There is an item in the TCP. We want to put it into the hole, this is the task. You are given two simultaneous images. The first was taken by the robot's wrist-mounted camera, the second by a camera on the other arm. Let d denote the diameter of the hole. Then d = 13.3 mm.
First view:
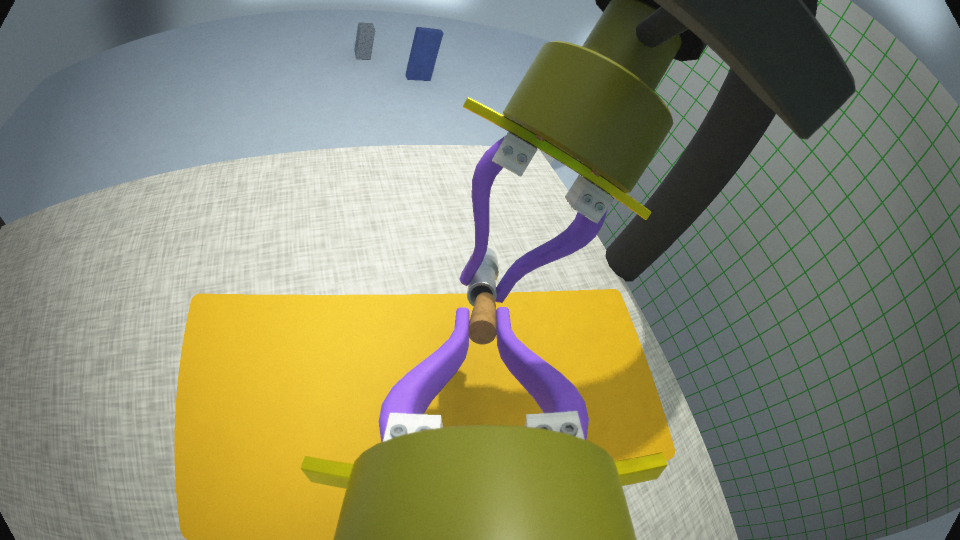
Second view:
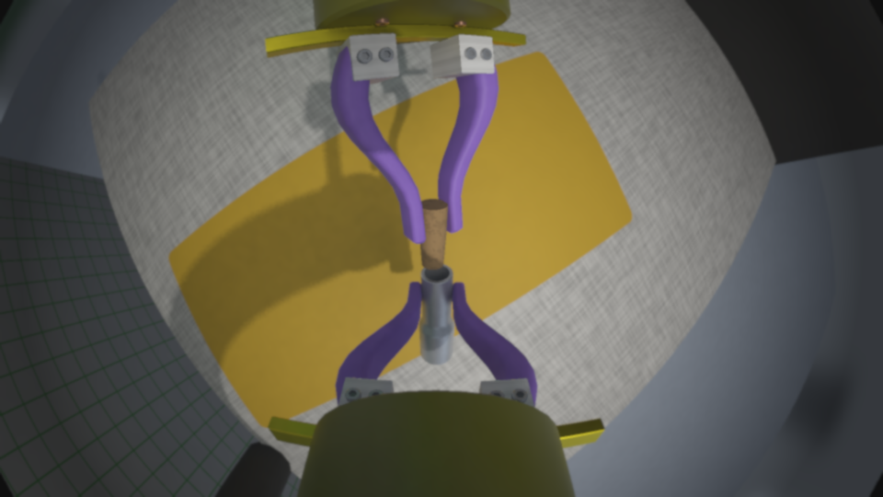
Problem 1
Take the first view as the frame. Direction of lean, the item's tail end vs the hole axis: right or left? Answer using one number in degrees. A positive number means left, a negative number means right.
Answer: 2
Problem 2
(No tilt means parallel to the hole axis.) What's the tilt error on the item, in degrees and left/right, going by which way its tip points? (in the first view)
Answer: 2° right
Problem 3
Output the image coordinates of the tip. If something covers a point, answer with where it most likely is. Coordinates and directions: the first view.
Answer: [485, 301]
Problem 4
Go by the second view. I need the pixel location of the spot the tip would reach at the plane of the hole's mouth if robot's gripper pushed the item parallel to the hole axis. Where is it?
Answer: [432, 273]
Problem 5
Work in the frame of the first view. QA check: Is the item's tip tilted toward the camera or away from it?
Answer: The tip is tilted 3° toward the camera.
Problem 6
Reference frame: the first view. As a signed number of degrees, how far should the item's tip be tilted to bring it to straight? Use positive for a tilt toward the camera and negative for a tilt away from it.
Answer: -3°
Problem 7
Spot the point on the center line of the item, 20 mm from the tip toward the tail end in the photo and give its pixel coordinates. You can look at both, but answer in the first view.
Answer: [483, 319]
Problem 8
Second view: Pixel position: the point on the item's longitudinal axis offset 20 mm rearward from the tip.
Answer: [432, 228]
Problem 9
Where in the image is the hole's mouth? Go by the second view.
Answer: [437, 272]
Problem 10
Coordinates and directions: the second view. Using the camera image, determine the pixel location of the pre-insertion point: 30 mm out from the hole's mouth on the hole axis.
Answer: [437, 222]
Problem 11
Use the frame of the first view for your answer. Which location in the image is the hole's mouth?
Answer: [481, 295]
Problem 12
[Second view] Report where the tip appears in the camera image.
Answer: [432, 263]
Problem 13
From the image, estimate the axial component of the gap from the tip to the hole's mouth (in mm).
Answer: 6.5
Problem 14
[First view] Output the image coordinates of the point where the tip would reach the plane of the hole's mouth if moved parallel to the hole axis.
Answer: [485, 296]
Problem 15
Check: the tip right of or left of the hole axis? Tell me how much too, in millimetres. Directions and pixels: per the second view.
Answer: 2.3 mm left
